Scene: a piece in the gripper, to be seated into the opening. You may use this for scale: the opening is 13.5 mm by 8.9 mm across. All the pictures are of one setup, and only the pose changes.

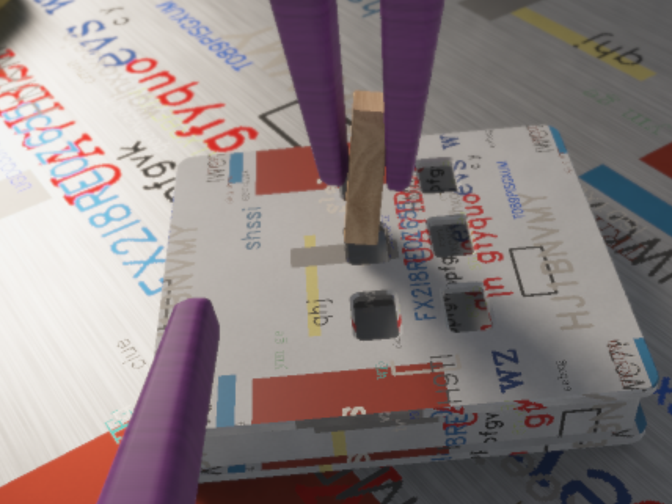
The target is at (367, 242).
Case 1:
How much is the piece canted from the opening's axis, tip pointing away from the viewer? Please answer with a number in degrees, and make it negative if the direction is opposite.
-11

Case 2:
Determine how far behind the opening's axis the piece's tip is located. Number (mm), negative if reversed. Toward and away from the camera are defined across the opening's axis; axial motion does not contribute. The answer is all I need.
+2

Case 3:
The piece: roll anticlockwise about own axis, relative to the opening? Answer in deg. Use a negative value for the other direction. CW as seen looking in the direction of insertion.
-4

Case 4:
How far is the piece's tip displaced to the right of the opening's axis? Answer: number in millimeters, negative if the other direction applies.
-1
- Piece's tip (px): (360, 231)

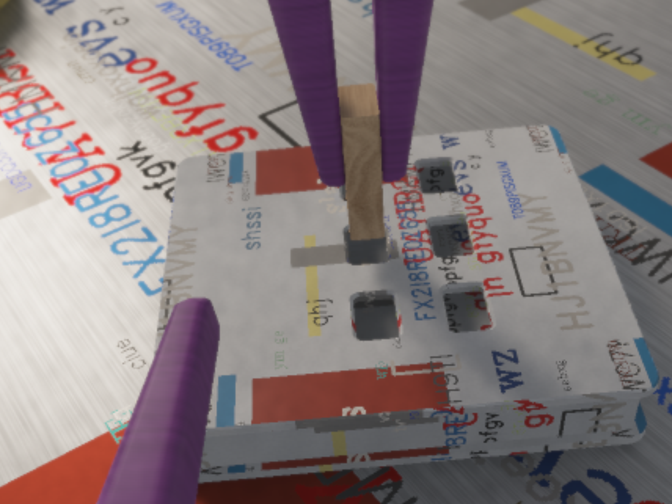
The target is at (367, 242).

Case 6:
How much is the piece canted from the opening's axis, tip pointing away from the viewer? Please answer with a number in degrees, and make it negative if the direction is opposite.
0

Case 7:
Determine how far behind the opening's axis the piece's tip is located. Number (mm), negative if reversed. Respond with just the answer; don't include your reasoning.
0

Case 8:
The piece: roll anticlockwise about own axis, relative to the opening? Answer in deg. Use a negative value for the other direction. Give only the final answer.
0

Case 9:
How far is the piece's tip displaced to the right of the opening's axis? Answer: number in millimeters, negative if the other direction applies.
0
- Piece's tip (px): (365, 222)

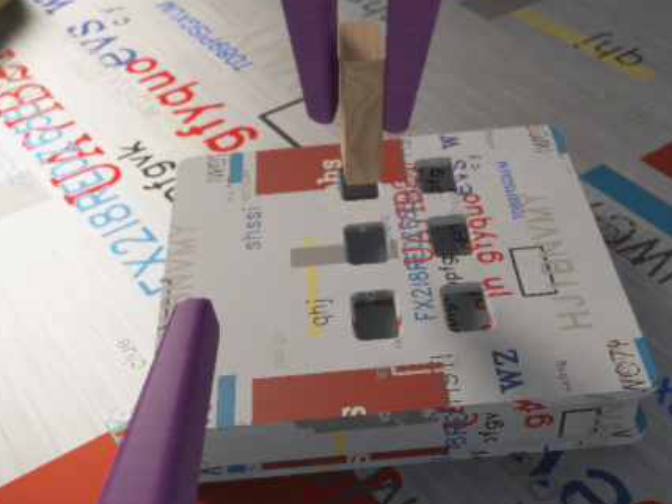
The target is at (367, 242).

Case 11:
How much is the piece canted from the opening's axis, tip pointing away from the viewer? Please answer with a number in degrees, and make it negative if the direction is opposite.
+8

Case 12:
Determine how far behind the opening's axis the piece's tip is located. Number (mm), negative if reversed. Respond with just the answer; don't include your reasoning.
+3

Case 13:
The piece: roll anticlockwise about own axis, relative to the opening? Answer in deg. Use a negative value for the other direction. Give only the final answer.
+2

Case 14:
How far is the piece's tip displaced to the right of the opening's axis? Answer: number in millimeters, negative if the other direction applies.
0
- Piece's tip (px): (360, 164)

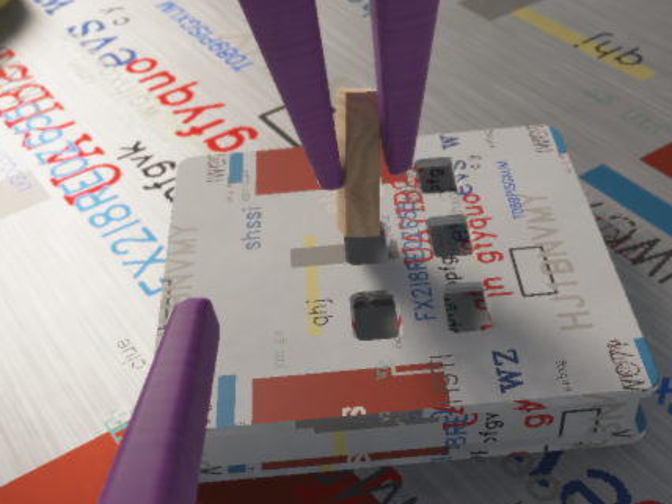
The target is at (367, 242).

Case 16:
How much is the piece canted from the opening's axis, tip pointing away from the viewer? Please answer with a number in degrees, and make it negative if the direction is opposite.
-27

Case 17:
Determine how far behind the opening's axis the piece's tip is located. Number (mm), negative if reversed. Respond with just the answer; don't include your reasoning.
-1

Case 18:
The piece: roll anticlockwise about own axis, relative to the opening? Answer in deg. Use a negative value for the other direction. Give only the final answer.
+9

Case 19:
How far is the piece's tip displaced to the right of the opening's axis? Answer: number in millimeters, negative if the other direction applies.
-2
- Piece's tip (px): (357, 231)

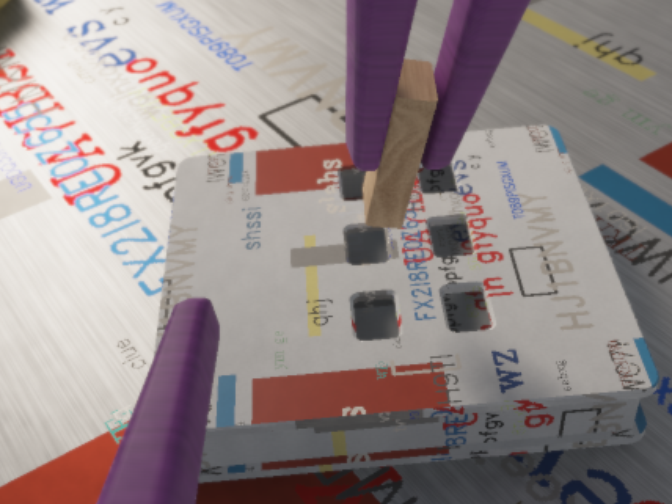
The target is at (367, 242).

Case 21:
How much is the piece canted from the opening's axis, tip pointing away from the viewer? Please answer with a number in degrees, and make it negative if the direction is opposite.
+5

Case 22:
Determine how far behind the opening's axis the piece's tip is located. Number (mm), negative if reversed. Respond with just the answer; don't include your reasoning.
-12

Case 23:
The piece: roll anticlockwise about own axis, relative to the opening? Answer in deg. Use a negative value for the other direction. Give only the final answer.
-1

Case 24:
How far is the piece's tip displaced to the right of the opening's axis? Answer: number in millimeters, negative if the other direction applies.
+4
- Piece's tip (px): (382, 207)

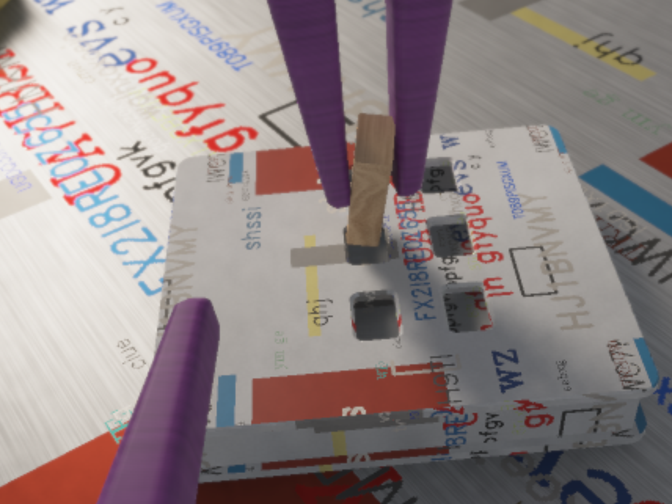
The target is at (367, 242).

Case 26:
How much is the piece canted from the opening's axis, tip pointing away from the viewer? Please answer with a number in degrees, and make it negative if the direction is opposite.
+20

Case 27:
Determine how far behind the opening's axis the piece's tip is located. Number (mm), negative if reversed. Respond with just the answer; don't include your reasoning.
+4

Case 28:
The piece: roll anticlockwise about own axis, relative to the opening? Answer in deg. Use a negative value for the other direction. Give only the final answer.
-8

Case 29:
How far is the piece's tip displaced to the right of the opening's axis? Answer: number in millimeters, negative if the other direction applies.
0
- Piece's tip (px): (364, 222)
